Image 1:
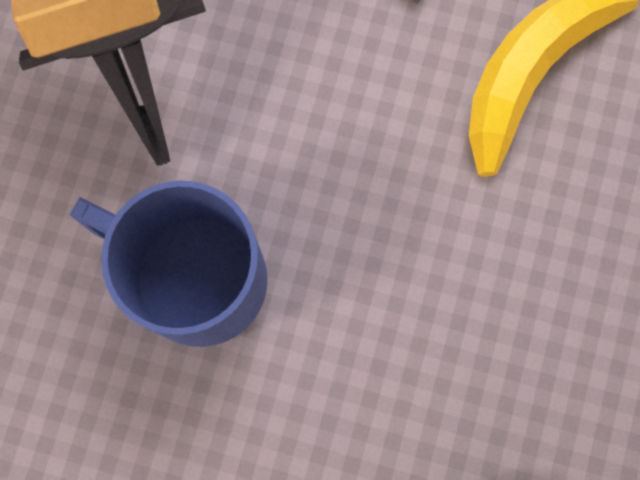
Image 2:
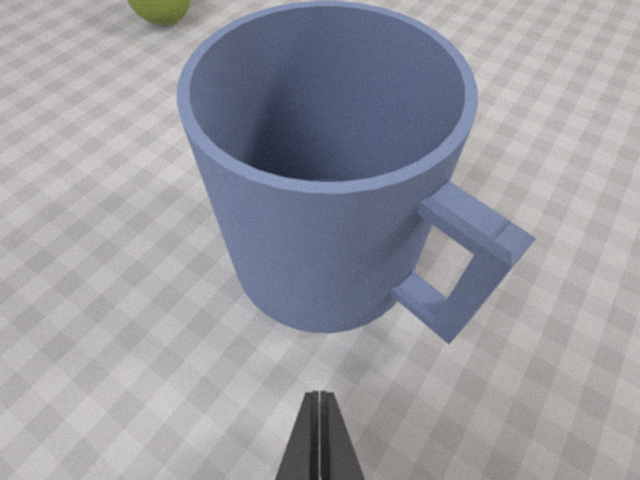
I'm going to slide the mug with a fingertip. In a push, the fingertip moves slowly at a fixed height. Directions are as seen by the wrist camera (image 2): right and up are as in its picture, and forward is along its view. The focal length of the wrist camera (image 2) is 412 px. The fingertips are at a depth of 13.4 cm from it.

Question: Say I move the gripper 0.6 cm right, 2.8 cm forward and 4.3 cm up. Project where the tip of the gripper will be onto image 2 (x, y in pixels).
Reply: [335, 270]

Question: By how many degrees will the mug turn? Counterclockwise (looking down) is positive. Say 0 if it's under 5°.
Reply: 0

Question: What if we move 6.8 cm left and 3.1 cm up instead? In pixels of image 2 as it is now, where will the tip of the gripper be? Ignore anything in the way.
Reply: [110, 315]

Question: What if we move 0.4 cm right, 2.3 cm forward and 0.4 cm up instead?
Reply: [330, 374]

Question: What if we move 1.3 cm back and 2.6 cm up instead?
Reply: [319, 338]

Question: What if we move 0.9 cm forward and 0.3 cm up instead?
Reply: [319, 391]

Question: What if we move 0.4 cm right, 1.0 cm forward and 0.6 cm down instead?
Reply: [331, 416]

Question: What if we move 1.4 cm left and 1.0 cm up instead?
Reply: [277, 378]

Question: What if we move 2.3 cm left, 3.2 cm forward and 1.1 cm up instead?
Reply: [263, 348]
